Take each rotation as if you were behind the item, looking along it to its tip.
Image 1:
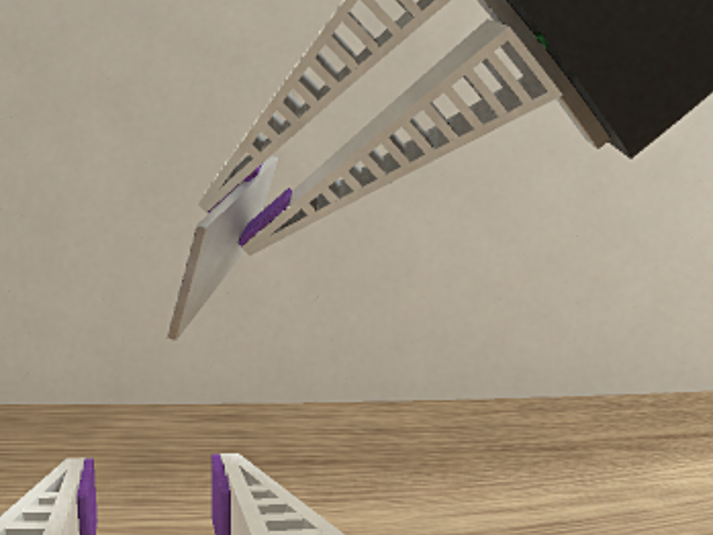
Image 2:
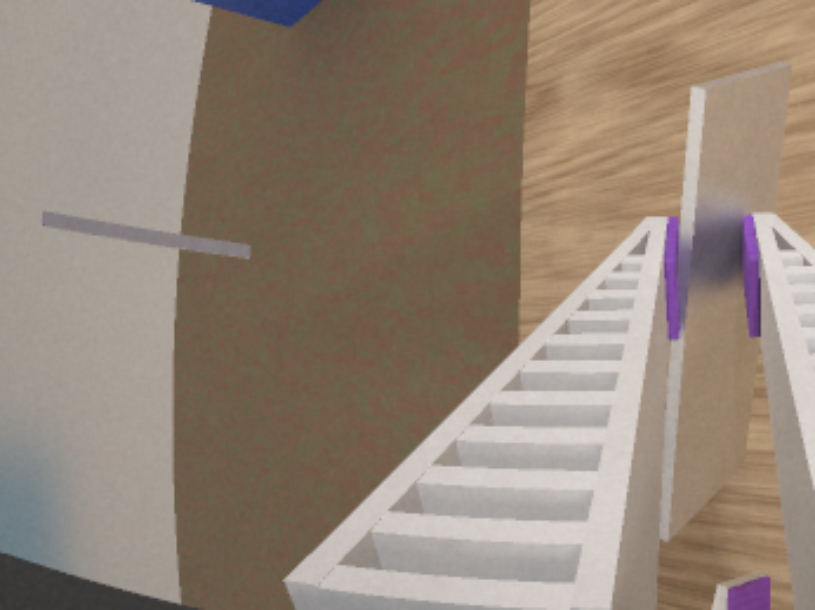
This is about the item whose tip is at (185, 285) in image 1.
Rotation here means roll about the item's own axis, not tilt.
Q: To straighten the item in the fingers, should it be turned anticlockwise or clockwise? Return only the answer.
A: anticlockwise
